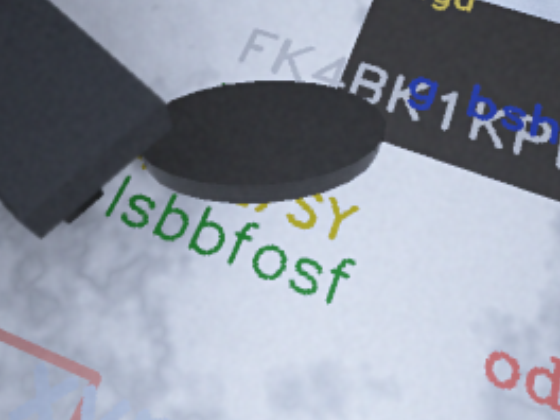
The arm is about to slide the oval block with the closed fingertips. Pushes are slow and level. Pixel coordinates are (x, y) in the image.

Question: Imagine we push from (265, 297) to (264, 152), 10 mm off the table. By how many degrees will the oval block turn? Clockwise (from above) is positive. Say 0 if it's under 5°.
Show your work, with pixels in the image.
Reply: In the image, it goes mostly up.
The center of mass is at (262, 141).
The push's line passes through the center of mass.
Pushing up, through the center of mass, slides it with almost no turn.
Answer: 0
